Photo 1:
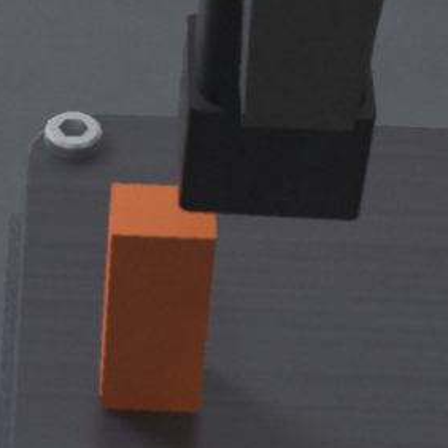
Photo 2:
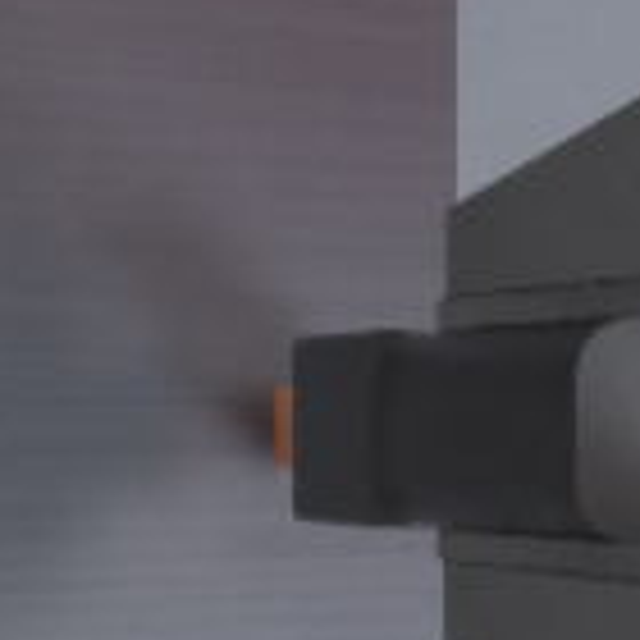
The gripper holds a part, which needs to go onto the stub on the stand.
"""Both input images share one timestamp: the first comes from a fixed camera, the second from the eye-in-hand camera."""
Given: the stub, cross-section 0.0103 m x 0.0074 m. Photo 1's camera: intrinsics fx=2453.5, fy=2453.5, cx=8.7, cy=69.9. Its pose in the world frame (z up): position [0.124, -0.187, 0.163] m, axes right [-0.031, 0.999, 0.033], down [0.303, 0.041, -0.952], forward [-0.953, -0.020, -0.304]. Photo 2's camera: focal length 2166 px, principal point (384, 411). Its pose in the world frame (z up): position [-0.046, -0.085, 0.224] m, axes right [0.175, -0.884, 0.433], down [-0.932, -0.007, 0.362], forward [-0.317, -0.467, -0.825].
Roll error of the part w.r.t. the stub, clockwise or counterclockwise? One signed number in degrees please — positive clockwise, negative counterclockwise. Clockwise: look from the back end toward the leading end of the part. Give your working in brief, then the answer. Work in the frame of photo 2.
Across its leading end, its midline runs from (389, 520) to (389, 338)
Matched to the stub, that would run from (389, 520) to (389, 338)
So it's rolled about 0°
Answer: 0
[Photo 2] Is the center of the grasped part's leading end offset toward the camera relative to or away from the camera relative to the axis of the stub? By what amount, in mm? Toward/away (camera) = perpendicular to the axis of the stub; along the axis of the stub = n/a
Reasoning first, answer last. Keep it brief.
Photo 2: leading end at (389, 429), stub at (456, 429)
Photo 1: leading end at (265, 168), stub at (163, 210)
Let g be the gap along the axis, d the offset away from photo 2's camera, and s the offset downward in photo 2
s ≈ 0.0 mm
In photo 2 it looks -5.3 mm out along the axis: 0.5 g + 0.87 d = -5.3
In photo 1 it looks 4.9 mm out along the axis: 0.74 g - 0.04 d + 0.67 s = 4.9
Solving: g = 6.1 mm, d = -9.6 mm
Answer: Toward, 9.6 mm
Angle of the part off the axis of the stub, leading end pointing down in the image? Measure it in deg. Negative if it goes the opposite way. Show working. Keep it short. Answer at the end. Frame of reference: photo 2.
Leading end at (389, 429)
30 mm back along its center line: (592, 429)
If it were straight, that would be at (598, 429)
The difference has a component of 0.0 px down in the image
At about 14.86 px/mm, that's 0.0 / 14.86 = 0.0 mm
Its back end leans asin(0.0 / 30) = 0° that way
Answer: 0
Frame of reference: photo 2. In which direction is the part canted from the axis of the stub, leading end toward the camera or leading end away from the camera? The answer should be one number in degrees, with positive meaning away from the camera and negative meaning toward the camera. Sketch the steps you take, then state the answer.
If it were straight, the part would be seen about 28° from end-on
It's seen about 27° from end-on
Its back end leans 28 - 27 = 1° toward the camera, so its leading end points away from the camera
Answer: 1
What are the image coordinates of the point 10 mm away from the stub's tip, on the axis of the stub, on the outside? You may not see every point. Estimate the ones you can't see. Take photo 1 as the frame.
(169, 134)
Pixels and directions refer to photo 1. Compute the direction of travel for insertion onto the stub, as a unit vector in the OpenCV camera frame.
[-0.02, 0.77, 0.63]
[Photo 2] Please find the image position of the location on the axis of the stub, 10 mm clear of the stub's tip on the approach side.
(518, 429)
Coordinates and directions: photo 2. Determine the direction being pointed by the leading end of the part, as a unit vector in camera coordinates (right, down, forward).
[-0.45, 0.01, 0.89]
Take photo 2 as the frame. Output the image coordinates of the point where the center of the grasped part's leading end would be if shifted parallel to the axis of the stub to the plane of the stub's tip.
(354, 429)
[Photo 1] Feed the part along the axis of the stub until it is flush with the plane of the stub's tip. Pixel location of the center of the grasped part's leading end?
(260, 214)
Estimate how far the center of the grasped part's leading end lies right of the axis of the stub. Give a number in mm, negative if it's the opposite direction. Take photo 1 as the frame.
9.6
